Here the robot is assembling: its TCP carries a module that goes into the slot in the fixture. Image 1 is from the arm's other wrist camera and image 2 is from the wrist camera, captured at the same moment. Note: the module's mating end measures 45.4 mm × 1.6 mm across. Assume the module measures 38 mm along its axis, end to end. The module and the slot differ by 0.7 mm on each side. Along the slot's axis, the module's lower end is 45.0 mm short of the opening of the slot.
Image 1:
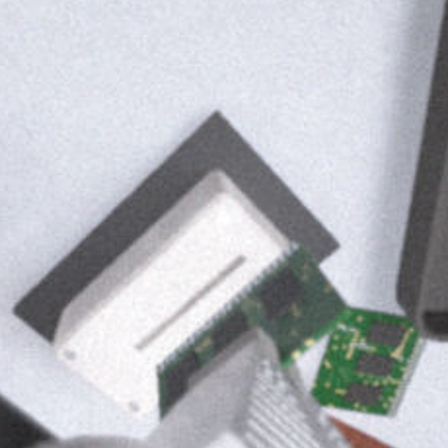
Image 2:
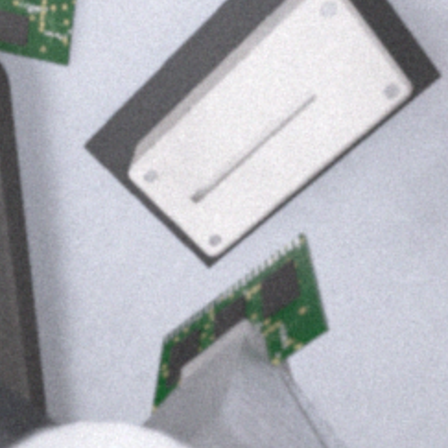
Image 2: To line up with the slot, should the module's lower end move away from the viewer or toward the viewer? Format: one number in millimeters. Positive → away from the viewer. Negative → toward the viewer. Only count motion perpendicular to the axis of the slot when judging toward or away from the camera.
-20.0

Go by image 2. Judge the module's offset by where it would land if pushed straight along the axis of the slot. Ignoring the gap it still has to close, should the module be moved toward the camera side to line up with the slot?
Yes

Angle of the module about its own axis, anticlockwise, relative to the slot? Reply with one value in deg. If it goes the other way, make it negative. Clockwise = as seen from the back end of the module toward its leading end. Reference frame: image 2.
0

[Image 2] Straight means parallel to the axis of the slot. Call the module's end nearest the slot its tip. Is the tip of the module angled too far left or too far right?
Too far right

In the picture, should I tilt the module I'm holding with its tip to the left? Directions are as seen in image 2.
Yes
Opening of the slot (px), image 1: (188, 305)
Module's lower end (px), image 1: (226, 306)
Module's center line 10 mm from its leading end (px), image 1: (232, 324)
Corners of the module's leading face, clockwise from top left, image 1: (156, 364), (295, 239), (300, 244), (161, 368)
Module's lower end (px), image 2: (230, 289)
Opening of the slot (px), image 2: (251, 149)
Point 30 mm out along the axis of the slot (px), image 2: (261, 183)
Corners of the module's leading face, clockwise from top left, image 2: (164, 335), (301, 232), (305, 236), (168, 339)
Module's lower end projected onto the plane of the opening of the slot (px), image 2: (223, 219)
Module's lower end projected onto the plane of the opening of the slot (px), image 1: (213, 238)

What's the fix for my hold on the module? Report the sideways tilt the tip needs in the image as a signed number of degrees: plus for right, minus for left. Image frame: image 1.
3°
